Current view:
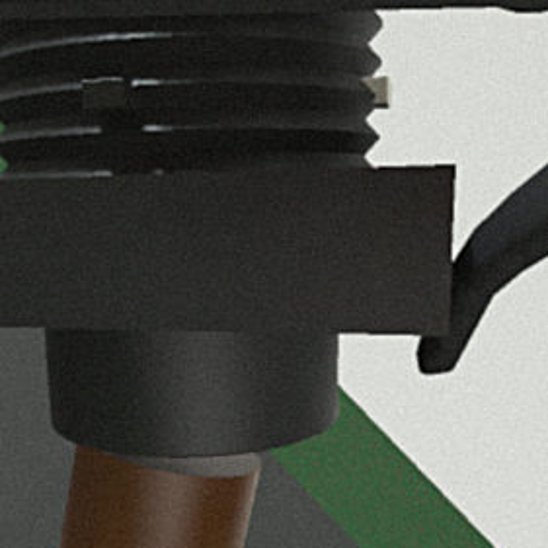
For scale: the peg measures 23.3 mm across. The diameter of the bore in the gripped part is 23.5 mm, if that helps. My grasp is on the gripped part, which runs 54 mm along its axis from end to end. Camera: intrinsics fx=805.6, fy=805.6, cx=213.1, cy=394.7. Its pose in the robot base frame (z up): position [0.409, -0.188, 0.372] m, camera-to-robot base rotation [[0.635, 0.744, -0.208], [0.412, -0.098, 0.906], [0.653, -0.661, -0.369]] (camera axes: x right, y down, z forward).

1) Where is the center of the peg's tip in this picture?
x=170, y=444

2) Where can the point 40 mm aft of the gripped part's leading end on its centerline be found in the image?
x=184, y=52

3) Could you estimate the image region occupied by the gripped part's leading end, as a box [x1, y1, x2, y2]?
[51, 382, 337, 458]

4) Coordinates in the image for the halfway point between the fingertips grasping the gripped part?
x=177, y=367

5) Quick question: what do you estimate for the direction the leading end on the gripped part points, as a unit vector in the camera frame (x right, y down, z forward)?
[0.02, 0.97, 0.24]

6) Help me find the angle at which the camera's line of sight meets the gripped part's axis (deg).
75°

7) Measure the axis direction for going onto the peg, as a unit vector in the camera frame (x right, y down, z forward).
[-0.19, 0.96, 0.19]

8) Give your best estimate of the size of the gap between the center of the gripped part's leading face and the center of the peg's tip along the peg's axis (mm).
6 mm

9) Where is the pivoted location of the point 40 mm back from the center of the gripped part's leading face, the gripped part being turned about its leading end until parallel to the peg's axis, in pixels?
x=263, y=63

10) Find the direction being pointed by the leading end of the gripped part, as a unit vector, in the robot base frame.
[0.69, 0.13, -0.71]

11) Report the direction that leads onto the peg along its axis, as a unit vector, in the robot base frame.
[0.55, 0.00, -0.83]

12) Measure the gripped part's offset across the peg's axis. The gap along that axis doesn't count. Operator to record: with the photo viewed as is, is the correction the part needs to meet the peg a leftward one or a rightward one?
Leftward

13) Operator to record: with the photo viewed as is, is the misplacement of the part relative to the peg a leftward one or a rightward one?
Rightward

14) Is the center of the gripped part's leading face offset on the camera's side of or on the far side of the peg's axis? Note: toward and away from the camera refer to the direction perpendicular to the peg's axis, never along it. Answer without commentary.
camera's side

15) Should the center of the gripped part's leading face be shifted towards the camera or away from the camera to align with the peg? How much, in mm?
away, 5 mm

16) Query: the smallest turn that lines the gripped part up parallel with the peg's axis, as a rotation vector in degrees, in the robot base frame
[-6, 10, -4]

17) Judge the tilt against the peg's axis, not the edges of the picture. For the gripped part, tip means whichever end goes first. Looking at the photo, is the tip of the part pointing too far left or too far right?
It's pointing too far right.

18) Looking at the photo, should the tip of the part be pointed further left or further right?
It should be pointed further left.

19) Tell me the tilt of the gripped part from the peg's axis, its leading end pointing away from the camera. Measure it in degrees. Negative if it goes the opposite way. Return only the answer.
3

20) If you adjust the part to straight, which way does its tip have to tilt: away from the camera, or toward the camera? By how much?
Toward the camera, 3 degrees
